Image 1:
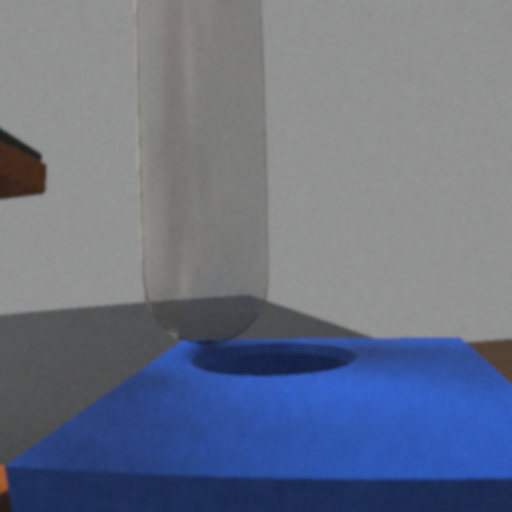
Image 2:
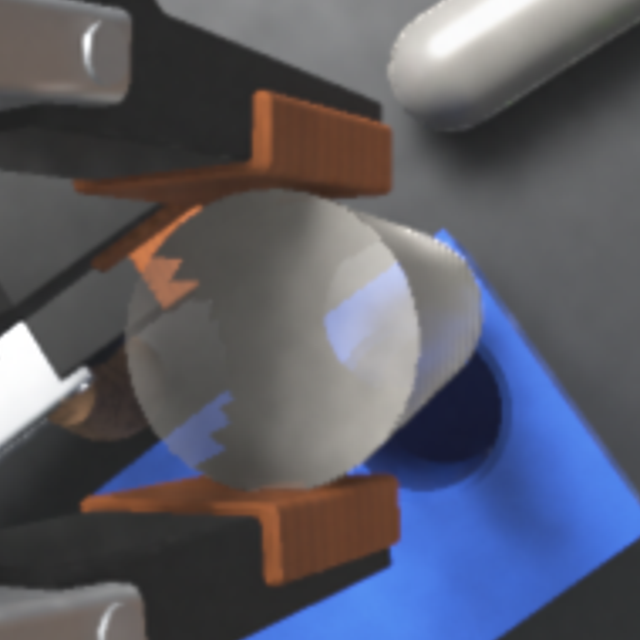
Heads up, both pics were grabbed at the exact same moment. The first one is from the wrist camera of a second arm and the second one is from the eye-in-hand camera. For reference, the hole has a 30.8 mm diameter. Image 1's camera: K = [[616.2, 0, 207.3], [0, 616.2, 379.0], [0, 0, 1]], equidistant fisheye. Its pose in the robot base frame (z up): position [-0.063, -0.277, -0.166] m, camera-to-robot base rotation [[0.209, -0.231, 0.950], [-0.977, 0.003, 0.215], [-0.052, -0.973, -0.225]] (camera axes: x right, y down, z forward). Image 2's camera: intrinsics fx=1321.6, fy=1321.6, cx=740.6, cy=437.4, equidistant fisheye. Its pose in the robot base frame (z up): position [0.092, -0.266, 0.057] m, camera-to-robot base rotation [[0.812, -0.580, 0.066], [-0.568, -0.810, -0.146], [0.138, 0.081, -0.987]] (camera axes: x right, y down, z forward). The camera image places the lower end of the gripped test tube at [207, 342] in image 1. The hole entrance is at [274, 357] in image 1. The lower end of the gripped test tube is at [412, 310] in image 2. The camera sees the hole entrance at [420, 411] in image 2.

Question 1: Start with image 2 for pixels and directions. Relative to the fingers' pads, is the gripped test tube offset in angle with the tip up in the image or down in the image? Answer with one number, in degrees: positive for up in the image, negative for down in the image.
2
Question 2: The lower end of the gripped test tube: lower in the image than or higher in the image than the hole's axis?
Higher
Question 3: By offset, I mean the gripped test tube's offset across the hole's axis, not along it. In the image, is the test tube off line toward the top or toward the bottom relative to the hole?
Toward the top
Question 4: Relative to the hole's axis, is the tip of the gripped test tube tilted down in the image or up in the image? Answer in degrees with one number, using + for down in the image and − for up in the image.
-2
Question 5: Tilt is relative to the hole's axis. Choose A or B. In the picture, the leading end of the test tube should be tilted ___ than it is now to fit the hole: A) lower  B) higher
A
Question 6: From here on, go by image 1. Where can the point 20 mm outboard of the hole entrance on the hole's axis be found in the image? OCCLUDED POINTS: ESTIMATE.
[270, 260]
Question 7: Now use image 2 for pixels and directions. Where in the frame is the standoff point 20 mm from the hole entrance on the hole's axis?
[408, 418]
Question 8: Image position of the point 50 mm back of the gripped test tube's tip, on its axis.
[376, 318]
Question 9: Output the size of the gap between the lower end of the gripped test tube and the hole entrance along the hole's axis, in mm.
2 mm
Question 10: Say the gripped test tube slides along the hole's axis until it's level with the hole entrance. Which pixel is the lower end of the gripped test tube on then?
[413, 311]
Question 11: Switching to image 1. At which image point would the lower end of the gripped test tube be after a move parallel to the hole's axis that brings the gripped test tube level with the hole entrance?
[207, 349]
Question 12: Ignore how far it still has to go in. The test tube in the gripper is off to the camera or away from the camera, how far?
Away from the camera, 12 mm.
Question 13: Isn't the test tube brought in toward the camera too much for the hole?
No
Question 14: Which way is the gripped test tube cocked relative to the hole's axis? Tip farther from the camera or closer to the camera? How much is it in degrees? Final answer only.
Farther, 1°
